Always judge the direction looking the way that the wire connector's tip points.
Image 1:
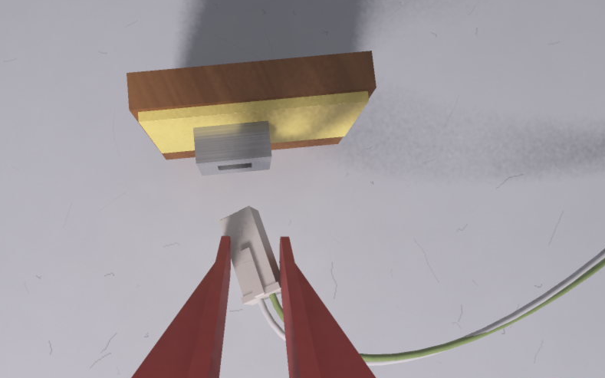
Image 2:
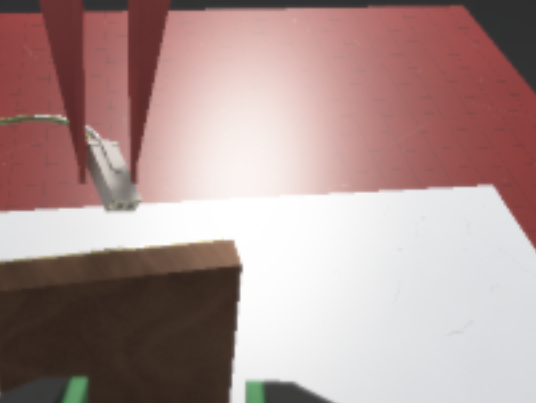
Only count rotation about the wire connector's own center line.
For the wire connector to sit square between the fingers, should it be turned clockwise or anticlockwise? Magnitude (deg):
Clockwise, 26°

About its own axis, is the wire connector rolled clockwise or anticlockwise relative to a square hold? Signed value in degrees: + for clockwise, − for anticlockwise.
-26
